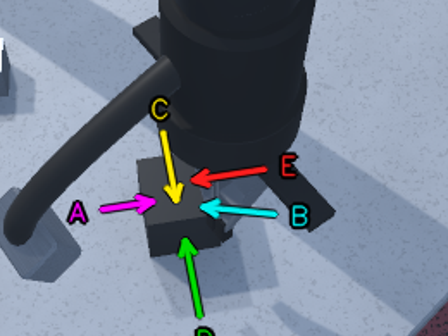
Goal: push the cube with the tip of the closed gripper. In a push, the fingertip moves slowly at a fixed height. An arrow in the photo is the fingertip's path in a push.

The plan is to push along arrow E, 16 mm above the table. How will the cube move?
It slides, and turns counterclockwise by about 20° (seen from above).
